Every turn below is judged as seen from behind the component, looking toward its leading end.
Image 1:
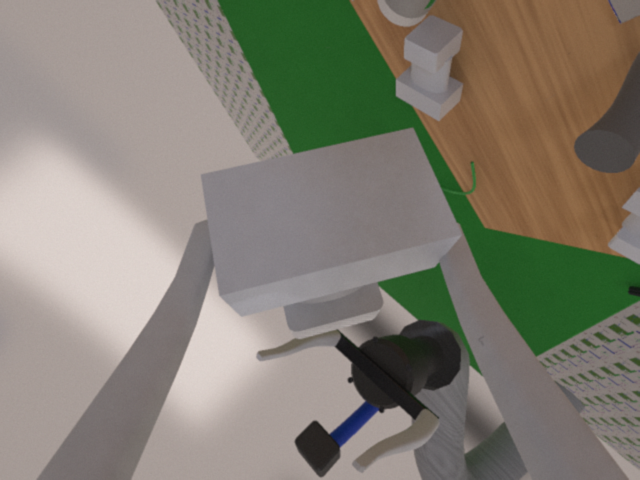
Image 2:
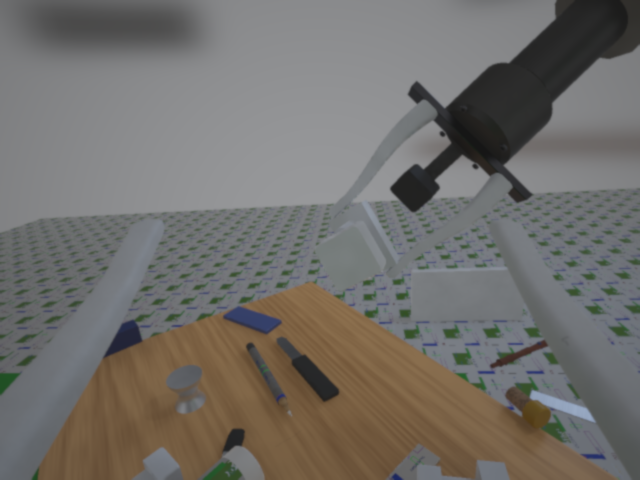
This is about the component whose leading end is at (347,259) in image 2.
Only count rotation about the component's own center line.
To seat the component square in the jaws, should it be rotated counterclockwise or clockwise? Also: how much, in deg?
14.6° clockwise
